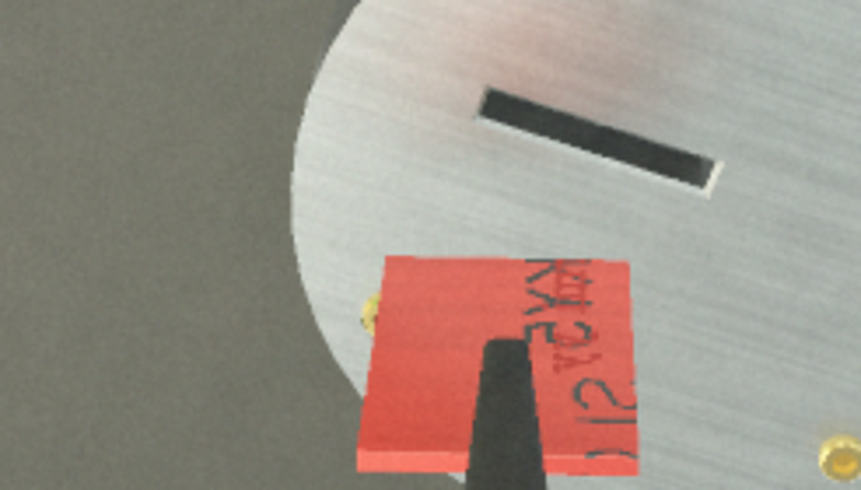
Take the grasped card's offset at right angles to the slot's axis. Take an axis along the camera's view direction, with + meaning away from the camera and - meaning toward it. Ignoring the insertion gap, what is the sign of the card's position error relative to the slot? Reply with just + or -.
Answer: +
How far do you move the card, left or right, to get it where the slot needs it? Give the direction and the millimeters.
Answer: 9 mm right
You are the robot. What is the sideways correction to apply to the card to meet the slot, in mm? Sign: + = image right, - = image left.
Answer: +9 mm
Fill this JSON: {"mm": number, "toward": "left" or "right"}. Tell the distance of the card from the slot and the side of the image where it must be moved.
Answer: {"mm": 9, "toward": "right"}
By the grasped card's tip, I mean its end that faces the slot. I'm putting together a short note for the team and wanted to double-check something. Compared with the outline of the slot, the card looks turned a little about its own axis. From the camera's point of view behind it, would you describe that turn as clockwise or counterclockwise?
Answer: Counterclockwise
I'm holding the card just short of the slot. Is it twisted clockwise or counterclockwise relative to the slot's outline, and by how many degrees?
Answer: Counterclockwise, 19.1 degrees.
